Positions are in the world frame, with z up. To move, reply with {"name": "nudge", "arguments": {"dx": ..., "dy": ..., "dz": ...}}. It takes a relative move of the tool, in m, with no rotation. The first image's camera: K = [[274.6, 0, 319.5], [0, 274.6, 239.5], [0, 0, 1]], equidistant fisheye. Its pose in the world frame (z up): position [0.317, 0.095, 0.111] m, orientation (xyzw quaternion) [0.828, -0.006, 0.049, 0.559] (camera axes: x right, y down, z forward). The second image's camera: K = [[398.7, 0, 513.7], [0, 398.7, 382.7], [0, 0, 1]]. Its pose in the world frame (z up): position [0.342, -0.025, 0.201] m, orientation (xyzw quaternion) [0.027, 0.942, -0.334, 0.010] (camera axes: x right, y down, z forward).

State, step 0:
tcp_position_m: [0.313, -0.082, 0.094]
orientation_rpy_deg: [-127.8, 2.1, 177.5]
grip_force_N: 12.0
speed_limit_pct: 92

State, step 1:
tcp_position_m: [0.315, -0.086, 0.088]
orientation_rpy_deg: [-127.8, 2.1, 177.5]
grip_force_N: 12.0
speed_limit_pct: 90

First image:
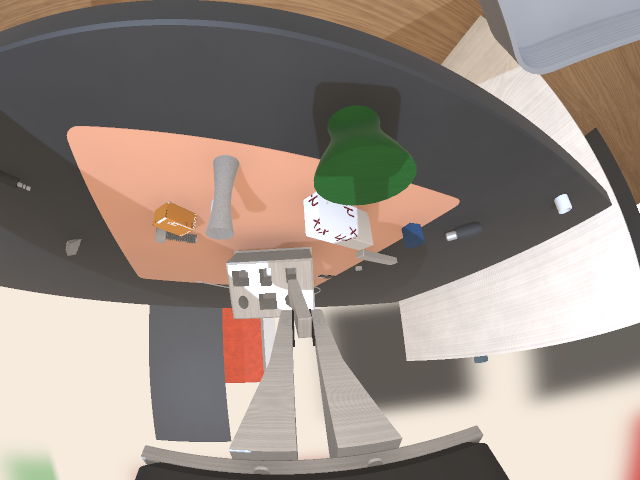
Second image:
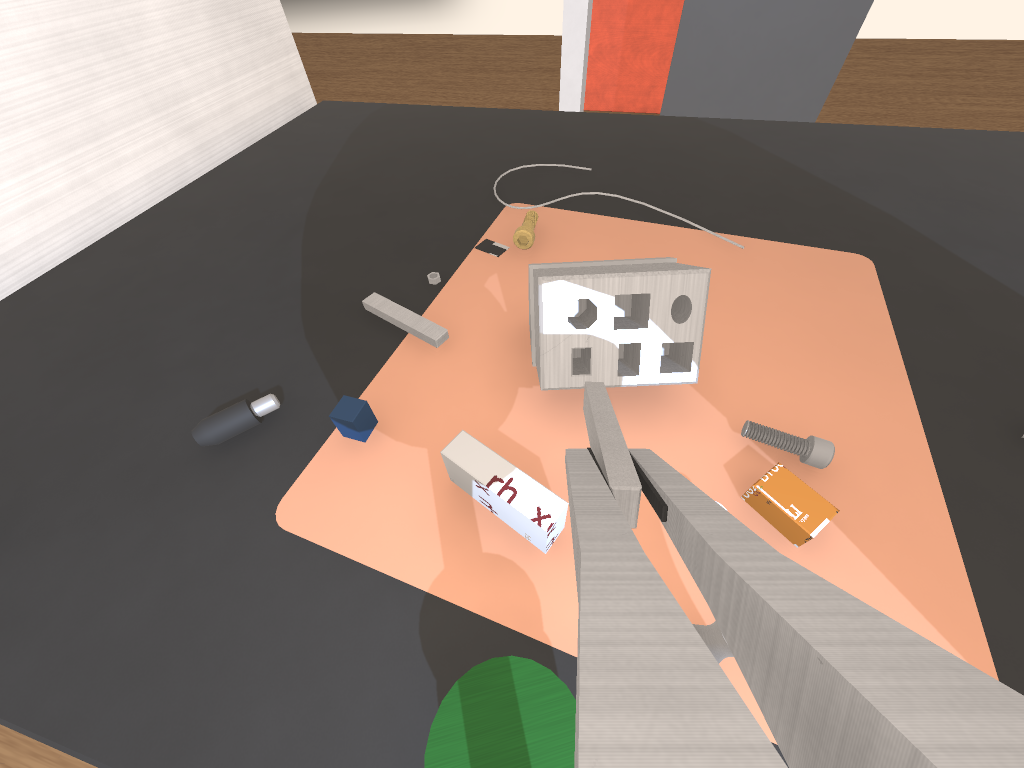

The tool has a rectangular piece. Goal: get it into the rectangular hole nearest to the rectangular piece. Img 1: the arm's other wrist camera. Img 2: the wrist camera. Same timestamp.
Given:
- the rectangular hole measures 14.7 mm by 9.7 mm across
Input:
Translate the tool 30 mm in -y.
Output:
{"name": "nudge", "arguments": {"dx": 0.000, "dy": -0.030, "dz": 0.000}}
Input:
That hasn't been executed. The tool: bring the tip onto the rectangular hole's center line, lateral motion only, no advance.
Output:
{"name": "nudge", "arguments": {"dx": -0.002, "dy": -0.001, "dz": 0.002}}
